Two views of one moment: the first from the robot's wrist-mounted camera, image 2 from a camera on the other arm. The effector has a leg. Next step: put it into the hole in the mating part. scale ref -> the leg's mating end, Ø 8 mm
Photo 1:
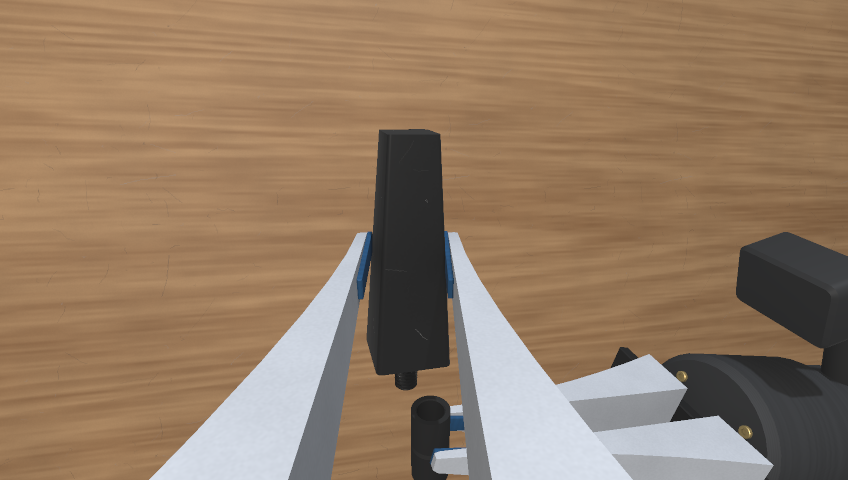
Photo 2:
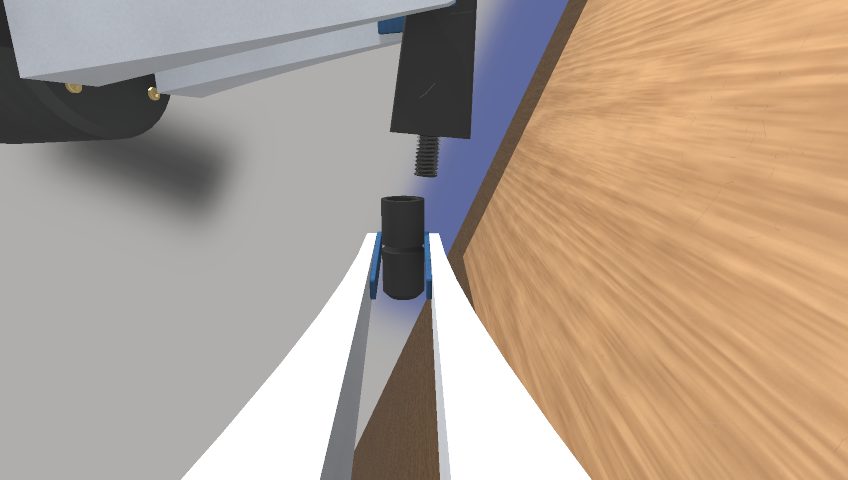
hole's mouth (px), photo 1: (430, 409)
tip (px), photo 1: (405, 383)
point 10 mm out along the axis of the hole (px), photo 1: (431, 387)
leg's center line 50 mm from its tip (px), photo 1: (407, 249)
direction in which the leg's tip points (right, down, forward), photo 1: [-0.02, 0.94, 0.33]
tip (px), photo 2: (425, 175)
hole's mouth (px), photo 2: (402, 198)
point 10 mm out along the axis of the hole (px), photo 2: (402, 166)
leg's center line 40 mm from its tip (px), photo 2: (437, 43)
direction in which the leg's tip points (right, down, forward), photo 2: [-0.09, 0.96, 0.27]
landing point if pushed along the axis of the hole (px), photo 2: (425, 195)
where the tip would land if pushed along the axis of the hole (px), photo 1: (406, 398)
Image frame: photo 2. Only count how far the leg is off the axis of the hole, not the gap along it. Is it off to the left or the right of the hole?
right
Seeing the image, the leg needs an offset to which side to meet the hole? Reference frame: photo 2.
The left
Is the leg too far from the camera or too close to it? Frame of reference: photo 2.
Too far from the camera, by 7.0 mm.
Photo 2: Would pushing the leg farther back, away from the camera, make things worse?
Yes
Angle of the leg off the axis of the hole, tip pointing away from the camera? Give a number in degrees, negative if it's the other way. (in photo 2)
2
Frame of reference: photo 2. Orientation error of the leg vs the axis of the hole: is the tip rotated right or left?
left
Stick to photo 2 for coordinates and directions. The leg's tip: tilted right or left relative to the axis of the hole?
left
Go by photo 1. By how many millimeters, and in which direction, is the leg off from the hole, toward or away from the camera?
5.4 mm away from the camera
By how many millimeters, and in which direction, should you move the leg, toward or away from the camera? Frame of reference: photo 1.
5.4 mm toward the camera
